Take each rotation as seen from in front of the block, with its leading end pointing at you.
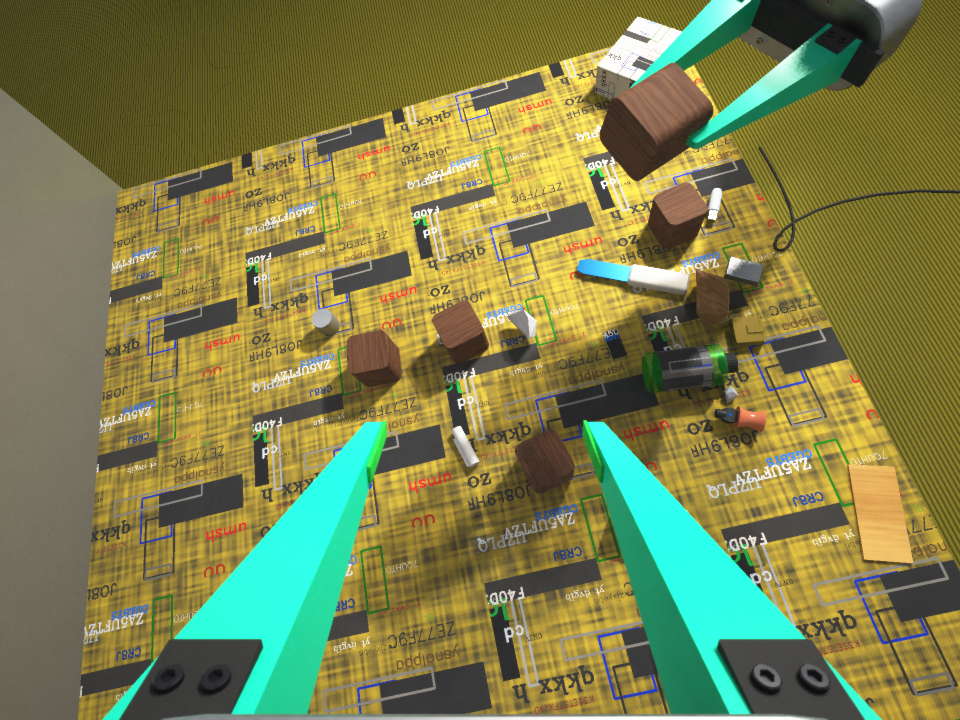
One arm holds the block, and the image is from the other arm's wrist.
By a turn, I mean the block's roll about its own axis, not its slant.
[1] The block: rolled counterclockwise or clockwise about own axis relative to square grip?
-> clockwise
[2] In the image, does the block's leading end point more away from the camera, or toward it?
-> toward
